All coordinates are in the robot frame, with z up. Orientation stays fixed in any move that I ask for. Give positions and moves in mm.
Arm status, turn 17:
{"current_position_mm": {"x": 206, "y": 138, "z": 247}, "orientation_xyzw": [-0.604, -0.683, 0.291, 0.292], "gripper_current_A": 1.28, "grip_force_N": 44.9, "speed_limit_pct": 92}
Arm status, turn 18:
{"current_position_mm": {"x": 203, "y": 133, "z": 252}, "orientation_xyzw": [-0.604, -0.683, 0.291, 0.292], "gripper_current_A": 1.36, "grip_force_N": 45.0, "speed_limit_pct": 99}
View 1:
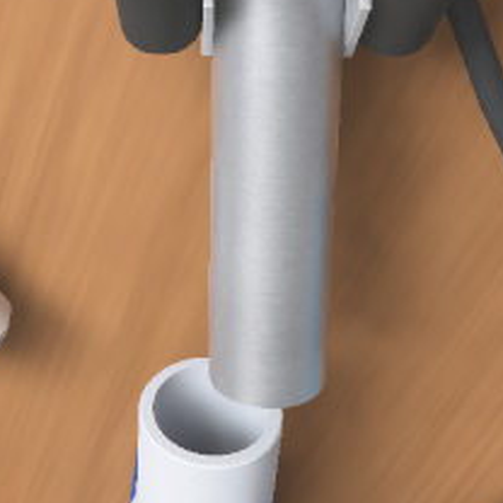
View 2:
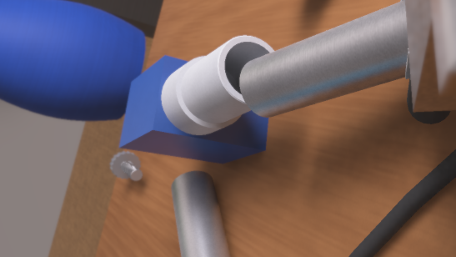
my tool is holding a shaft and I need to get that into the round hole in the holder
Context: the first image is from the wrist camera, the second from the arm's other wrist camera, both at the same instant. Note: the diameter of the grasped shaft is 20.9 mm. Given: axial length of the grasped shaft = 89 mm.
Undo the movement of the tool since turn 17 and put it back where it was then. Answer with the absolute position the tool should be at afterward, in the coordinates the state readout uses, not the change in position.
{"x": 206, "y": 138, "z": 247}
